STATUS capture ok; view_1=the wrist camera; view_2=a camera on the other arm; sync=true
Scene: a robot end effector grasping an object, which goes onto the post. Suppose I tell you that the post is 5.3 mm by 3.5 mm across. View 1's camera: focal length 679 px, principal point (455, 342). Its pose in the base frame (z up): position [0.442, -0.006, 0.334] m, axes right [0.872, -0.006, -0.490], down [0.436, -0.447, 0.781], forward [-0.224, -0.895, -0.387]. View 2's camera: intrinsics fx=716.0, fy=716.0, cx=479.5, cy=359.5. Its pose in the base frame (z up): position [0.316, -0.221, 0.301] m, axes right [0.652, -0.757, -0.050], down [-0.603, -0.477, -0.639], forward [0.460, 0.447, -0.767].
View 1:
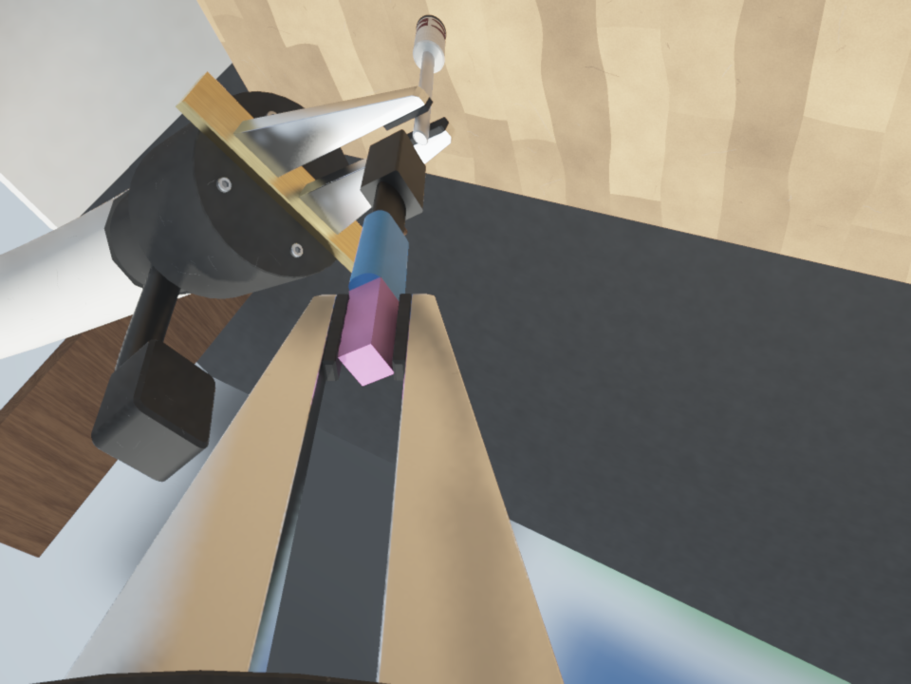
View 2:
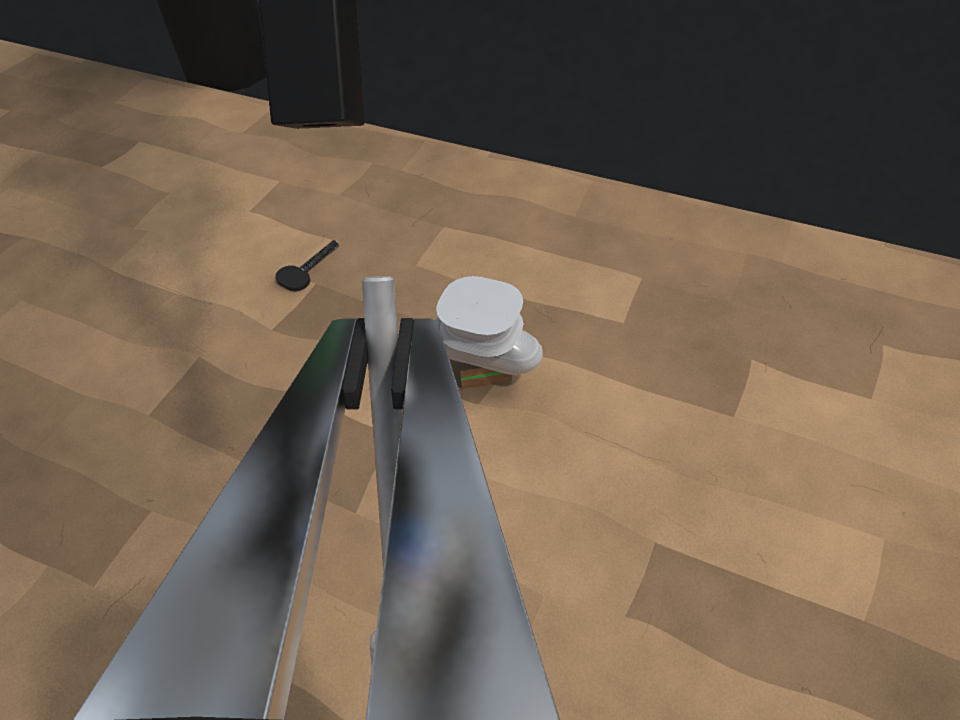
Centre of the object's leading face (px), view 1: (398, 156)
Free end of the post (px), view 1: (420, 138)
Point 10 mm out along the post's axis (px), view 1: (418, 154)
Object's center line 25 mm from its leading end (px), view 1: (390, 208)
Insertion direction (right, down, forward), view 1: [0.01, -0.66, 0.75]
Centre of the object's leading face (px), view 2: (319, 125)
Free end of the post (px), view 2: (377, 277)
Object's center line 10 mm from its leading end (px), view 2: (313, 55)
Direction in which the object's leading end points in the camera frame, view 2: [0.03, 0.97, 0.24]
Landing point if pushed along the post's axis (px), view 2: (332, 278)
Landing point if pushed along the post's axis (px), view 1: (404, 117)
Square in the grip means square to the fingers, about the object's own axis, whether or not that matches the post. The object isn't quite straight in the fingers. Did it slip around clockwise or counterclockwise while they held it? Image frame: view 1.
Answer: It slipped around counterclockwise, 27.1 degrees.
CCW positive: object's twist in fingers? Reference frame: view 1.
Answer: +27.1°
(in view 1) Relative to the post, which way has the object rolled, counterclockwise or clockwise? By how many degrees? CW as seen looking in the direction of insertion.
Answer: 12.7 degrees clockwise
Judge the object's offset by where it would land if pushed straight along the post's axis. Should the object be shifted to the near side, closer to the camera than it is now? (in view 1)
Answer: No
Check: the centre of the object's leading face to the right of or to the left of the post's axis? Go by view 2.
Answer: Left
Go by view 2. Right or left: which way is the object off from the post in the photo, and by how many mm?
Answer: Left, 7 mm
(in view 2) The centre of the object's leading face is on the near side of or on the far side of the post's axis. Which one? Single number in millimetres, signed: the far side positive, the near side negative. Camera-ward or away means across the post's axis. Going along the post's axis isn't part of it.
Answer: 1
